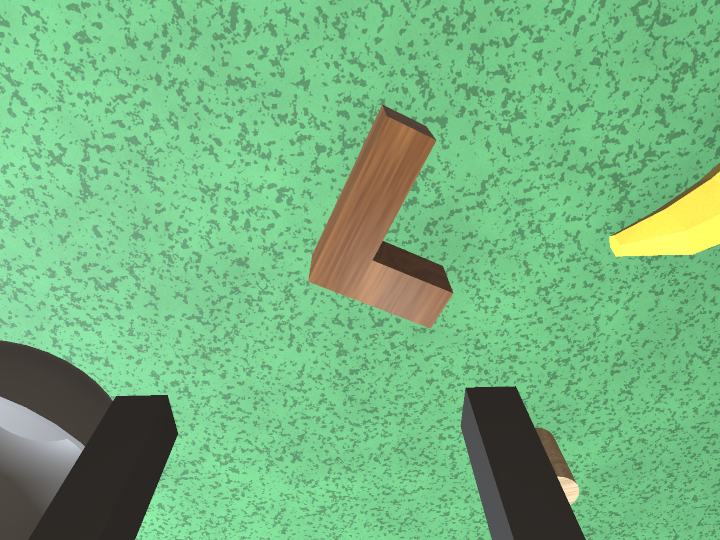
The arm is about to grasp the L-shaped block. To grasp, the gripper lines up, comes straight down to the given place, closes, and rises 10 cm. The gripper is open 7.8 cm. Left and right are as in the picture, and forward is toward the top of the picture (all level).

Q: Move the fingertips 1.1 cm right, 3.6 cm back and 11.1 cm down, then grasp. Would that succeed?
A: No
